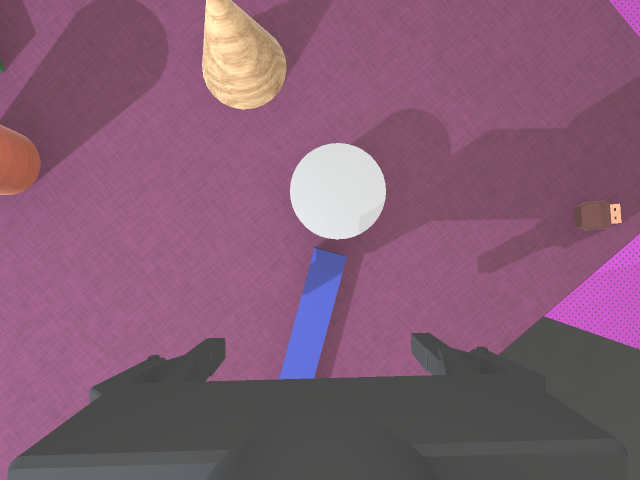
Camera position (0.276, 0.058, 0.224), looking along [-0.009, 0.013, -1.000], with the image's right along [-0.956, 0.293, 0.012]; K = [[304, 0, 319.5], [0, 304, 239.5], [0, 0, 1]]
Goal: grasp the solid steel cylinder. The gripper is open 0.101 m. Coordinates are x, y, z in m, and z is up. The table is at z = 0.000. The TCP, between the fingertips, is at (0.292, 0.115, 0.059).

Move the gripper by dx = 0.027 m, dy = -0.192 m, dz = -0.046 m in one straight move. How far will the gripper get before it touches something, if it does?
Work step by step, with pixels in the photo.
Path of the gripper's tip: (318, 345) to (199, 67)
Height above the table: 0.059 m to 0.013 m
After 0.063 m, a finger hits the solid steel cylinder at (362, 231).
Answer: About 0.063 m
